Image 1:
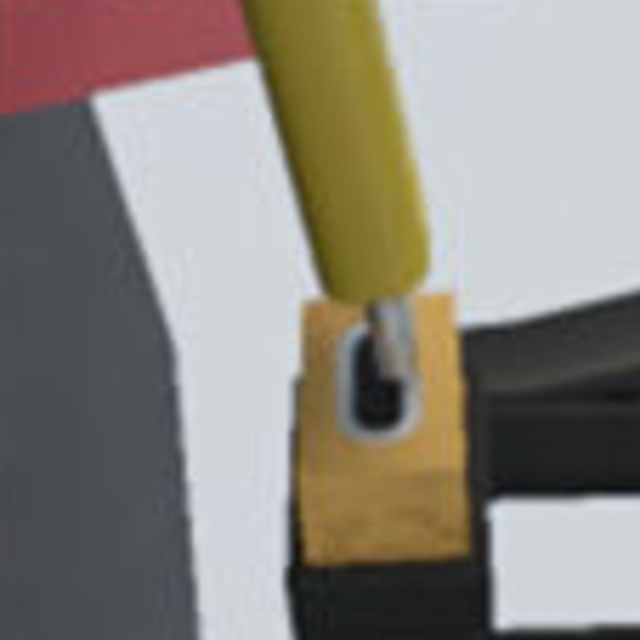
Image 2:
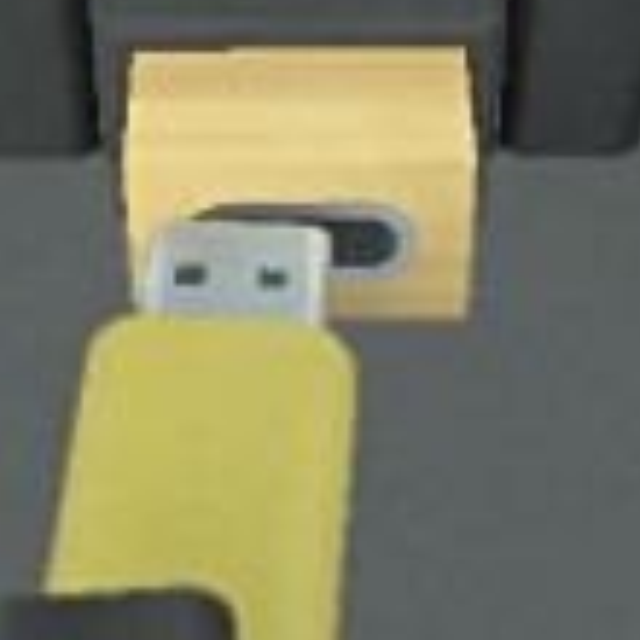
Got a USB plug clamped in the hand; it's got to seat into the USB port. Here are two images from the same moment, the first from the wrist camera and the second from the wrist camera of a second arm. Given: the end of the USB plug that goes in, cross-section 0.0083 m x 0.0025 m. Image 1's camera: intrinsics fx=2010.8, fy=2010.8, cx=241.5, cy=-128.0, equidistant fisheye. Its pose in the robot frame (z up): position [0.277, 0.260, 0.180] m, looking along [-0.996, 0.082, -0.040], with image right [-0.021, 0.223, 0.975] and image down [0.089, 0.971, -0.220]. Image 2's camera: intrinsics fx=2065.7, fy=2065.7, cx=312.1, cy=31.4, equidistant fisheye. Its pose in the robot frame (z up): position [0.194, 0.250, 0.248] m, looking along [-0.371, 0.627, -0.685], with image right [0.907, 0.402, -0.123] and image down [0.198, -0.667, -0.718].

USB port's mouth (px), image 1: (378, 380)
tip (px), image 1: (397, 339)
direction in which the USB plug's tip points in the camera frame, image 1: [0.24, 0.88, 0.40]
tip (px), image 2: (241, 236)
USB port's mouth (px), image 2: (300, 242)
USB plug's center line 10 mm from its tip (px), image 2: (217, 419)
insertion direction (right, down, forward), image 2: [-0.01, -0.61, 0.79]
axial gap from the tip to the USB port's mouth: 1 mm
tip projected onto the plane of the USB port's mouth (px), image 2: (241, 223)
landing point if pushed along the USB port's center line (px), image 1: (398, 349)

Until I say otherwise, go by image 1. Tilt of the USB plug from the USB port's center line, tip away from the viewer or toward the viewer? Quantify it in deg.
6° toward

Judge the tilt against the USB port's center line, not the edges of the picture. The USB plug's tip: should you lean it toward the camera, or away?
away

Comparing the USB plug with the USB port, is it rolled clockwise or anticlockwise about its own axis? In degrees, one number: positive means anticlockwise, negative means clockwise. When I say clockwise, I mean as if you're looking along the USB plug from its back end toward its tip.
2

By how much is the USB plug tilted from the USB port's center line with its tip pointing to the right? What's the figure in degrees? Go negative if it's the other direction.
7

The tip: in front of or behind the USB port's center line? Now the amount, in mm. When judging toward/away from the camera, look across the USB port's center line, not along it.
3 mm behind

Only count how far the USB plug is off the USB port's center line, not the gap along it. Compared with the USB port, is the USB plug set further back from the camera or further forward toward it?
Further back

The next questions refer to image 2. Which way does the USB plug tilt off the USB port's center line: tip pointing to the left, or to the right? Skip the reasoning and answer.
right

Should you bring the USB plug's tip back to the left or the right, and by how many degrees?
The left, 5°
